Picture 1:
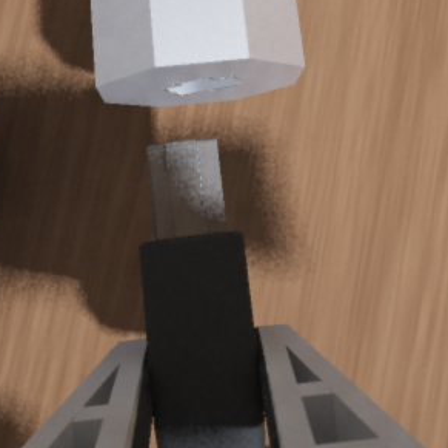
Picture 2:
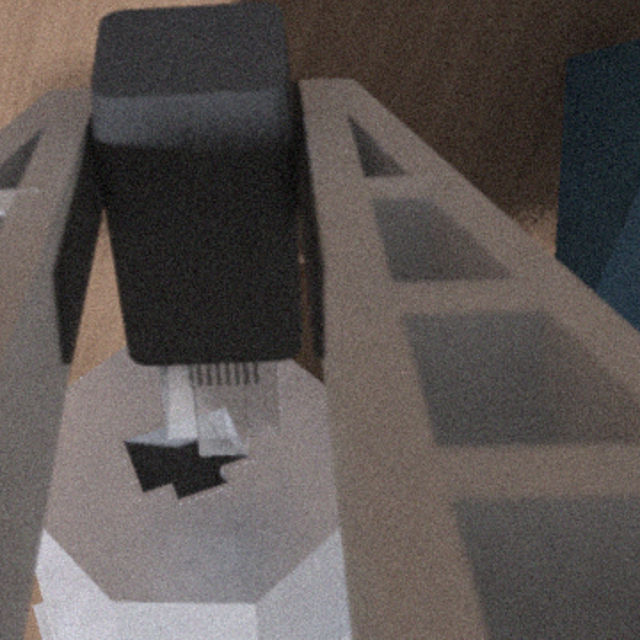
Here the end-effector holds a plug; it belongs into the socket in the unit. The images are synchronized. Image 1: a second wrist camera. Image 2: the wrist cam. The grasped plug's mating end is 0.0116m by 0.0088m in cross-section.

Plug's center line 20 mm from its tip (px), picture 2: (211, 278)
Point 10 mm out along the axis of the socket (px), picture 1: (211, 142)
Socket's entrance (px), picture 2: (185, 449)
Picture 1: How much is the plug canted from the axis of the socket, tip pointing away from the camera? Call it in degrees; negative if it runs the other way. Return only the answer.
-1
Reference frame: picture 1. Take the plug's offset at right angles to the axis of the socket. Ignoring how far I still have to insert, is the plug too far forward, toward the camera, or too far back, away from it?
It's too far forward.
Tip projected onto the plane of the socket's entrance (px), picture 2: (229, 470)
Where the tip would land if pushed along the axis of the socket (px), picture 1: (177, 85)
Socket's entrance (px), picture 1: (205, 86)
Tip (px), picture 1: (182, 144)
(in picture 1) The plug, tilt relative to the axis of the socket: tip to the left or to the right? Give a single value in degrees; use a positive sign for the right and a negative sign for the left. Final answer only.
-1
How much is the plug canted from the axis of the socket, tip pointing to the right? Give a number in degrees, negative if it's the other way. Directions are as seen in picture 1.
-1
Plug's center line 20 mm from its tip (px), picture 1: (195, 268)
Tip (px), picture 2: (224, 412)
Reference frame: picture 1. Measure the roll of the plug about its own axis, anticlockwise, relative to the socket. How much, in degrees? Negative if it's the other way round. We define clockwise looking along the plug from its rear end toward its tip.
-20
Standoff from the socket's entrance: 10.1 mm
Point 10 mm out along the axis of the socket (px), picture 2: (178, 392)
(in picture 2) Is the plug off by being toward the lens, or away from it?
Toward the lens, 3.3 mm.
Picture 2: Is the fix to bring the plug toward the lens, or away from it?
Away from the lens, 3.3 mm.
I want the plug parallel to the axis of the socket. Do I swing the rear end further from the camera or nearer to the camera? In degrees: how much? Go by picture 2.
1° nearer
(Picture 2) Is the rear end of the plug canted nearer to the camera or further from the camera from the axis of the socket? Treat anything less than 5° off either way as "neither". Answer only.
neither
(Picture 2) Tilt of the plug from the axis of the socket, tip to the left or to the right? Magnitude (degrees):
0°
